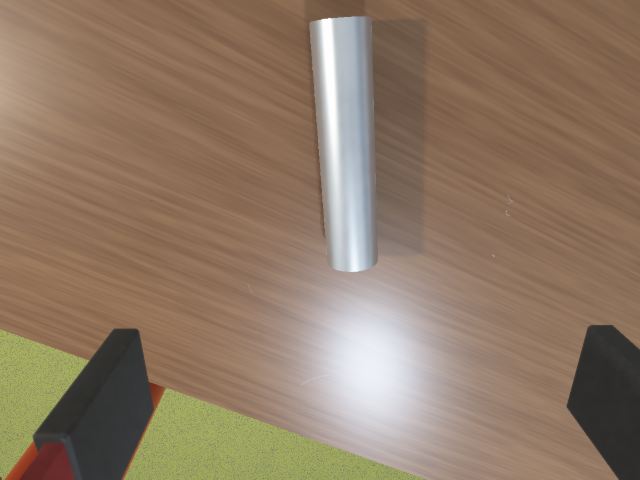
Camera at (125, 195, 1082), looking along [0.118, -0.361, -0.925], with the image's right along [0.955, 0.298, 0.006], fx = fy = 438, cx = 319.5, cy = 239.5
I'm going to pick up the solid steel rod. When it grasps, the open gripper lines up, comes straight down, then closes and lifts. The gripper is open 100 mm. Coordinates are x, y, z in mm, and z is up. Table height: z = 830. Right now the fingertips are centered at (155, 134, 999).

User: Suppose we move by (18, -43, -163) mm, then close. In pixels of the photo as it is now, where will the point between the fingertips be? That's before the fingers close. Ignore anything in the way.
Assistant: (341, 257)

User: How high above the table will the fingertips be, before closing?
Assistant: 6 mm

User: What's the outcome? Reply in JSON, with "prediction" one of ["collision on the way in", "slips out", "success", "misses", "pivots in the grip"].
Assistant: {"prediction": "pivots in the grip"}
